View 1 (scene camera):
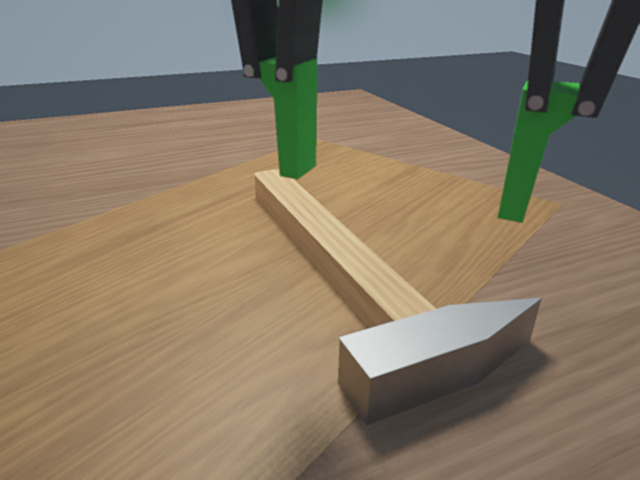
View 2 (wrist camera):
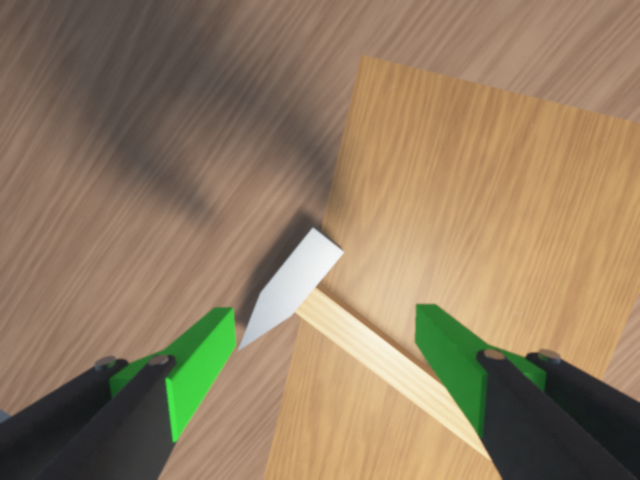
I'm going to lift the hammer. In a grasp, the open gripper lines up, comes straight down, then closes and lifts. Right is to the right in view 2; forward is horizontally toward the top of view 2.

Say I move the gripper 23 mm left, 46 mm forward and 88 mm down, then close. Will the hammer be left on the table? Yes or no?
Yes

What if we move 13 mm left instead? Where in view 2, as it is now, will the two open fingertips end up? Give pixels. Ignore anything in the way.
(205, 326) and (385, 323)

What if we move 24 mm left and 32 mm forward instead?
(176, 258) and (363, 254)

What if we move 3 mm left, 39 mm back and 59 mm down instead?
(261, 338) and (377, 336)
